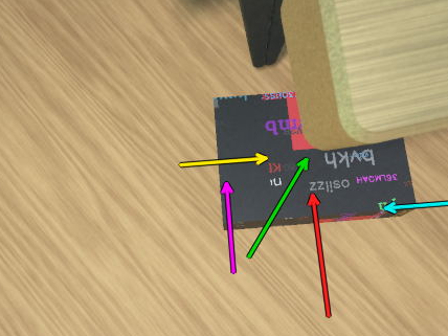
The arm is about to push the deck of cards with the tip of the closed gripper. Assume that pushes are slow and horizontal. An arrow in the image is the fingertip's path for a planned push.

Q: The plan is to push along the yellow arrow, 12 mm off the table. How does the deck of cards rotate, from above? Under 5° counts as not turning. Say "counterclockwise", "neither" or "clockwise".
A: neither
